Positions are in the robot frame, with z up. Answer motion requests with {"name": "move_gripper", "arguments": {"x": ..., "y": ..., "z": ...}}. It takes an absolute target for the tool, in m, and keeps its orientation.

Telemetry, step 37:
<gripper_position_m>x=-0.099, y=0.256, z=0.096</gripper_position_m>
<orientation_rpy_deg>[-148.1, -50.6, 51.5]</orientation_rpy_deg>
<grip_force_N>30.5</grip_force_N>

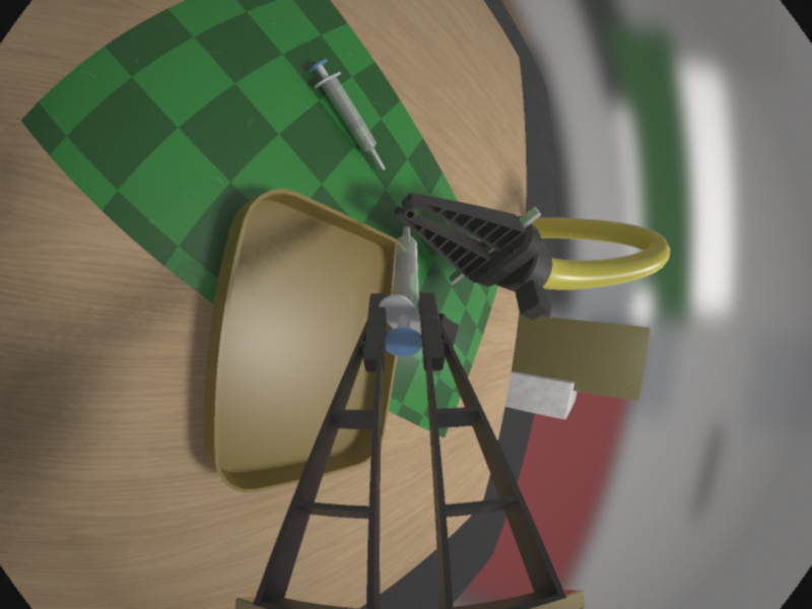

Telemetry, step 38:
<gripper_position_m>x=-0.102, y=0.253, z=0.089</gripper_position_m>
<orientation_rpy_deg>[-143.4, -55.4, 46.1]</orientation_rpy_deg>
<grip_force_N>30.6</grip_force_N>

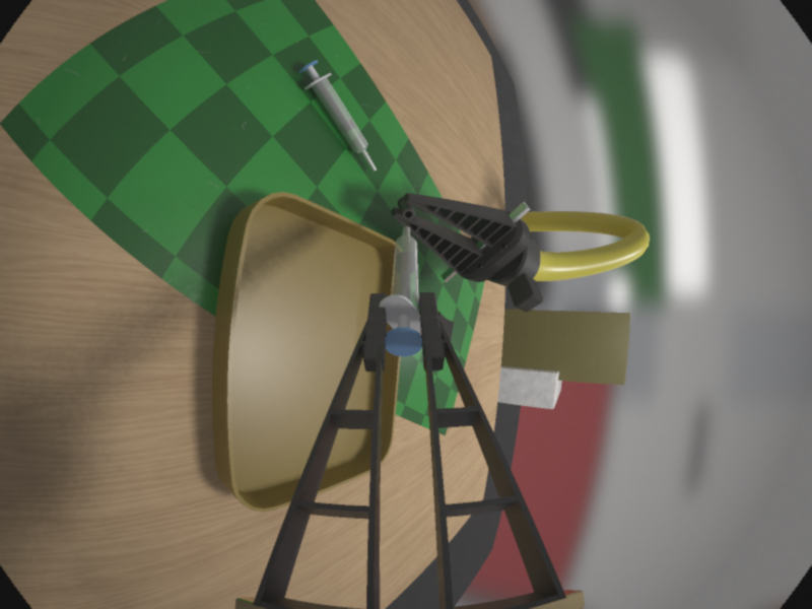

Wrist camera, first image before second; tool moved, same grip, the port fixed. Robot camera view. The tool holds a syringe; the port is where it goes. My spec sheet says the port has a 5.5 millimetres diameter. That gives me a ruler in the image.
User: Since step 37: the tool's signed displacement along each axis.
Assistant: x=-0.003, y=-0.003, z=-0.007
